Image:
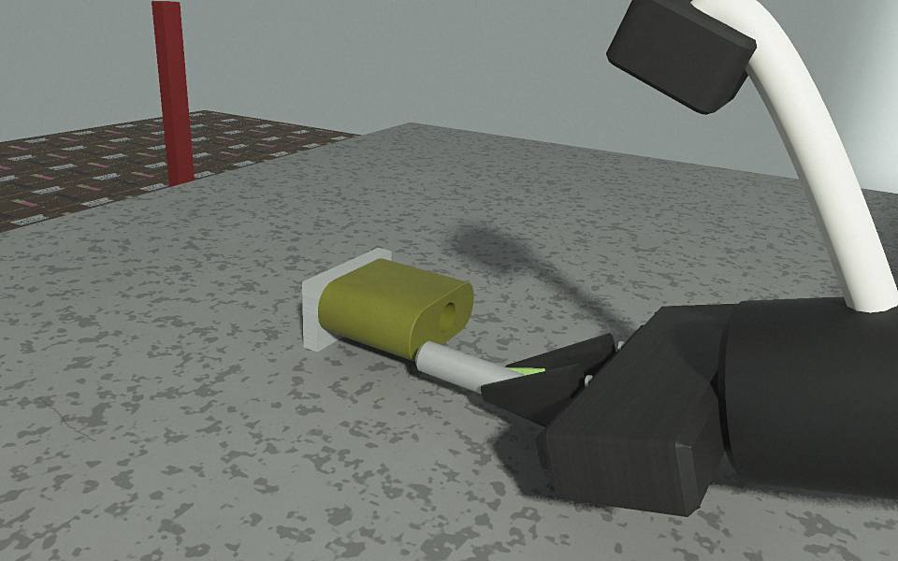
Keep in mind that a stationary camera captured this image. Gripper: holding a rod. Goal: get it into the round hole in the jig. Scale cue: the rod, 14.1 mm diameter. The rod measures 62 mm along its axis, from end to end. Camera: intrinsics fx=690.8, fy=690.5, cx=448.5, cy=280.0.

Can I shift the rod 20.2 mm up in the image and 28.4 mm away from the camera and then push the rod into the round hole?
No. Swing the rod's rear end 3.3° towards the camera, pivoting on its leading end. Then make that move, and guide it straight in.
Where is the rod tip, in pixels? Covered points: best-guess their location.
(421, 354)
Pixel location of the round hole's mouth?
(447, 317)
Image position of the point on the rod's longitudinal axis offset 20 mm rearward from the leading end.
(460, 369)
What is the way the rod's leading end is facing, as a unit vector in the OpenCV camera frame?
[-0.88, -0.27, 0.40]
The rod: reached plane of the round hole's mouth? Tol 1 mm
No
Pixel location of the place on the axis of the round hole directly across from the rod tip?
(459, 321)
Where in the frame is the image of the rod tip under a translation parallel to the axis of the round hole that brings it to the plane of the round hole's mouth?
(408, 350)
